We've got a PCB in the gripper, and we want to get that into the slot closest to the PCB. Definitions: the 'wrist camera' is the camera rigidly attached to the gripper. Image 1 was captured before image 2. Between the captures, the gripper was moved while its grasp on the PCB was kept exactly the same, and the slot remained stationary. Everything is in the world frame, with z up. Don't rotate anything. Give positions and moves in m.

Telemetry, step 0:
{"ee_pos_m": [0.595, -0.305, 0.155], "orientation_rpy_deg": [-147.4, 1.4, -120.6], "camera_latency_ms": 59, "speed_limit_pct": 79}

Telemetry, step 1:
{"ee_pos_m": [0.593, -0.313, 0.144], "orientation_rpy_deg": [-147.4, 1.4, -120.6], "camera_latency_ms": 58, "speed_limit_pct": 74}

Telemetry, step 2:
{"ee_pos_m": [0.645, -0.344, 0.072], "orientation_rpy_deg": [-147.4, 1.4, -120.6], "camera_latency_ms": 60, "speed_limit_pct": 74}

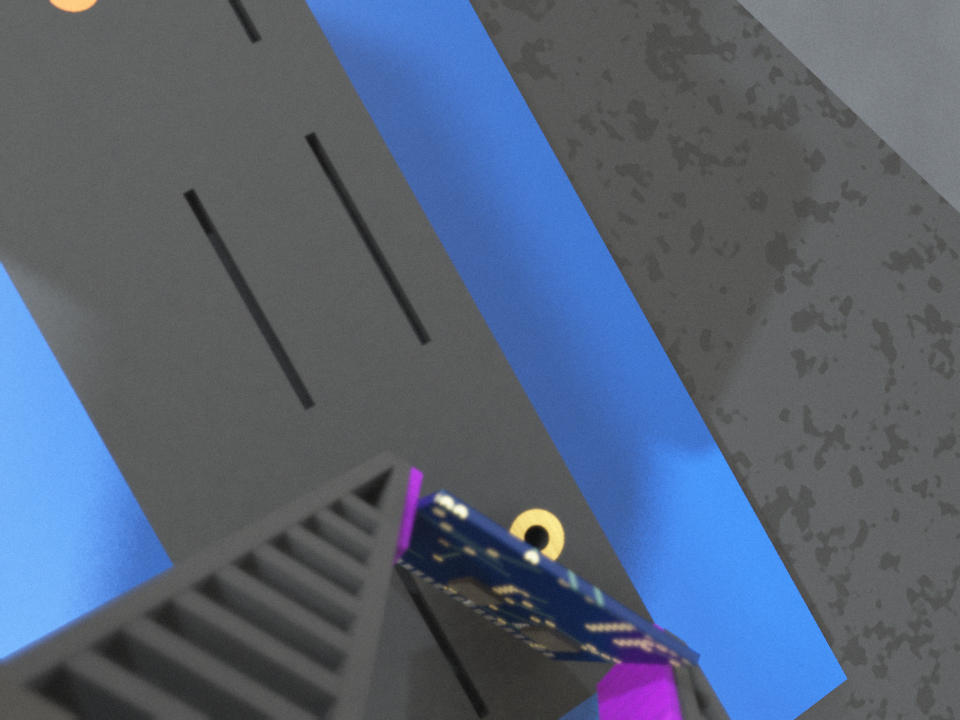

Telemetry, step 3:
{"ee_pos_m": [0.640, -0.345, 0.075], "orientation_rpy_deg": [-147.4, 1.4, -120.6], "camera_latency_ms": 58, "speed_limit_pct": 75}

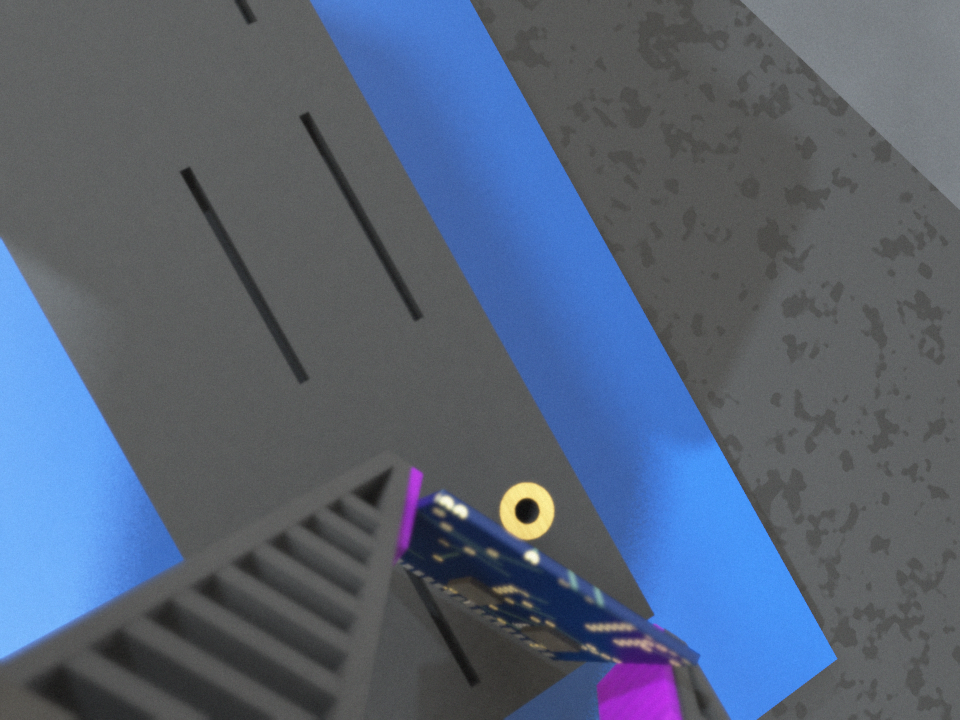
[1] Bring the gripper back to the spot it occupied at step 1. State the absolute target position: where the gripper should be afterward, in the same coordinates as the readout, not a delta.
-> [0.593, -0.313, 0.144]
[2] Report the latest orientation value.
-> [-147.4, 1.4, -120.6]
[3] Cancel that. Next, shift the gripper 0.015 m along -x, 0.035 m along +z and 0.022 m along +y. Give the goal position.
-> [0.625, -0.323, 0.110]
